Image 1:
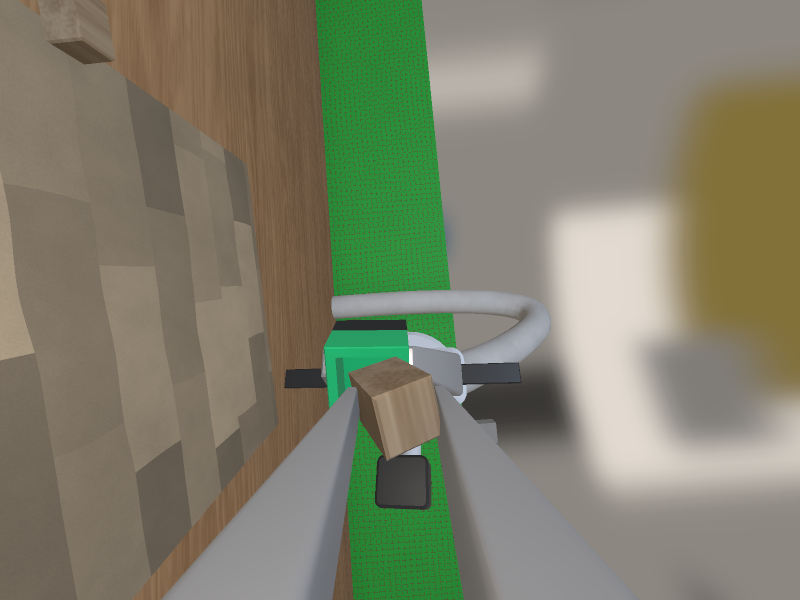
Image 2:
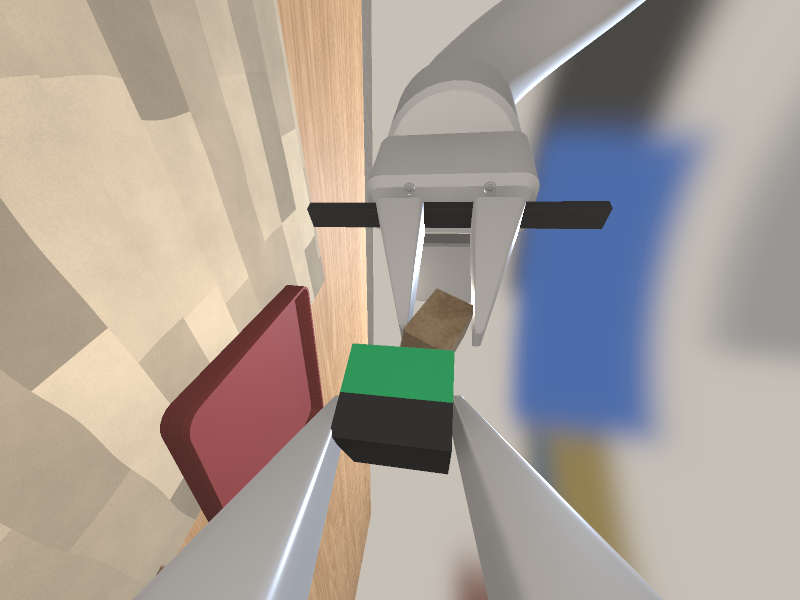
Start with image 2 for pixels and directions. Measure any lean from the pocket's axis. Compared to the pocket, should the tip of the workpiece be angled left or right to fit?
Right.
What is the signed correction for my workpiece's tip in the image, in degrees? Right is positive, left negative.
23°
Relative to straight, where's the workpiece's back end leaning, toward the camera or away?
It's leaning away from the camera.
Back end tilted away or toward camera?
away
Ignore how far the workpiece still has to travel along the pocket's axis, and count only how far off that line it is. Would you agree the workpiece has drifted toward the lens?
No
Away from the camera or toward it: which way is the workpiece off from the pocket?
away
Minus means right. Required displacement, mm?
4 mm
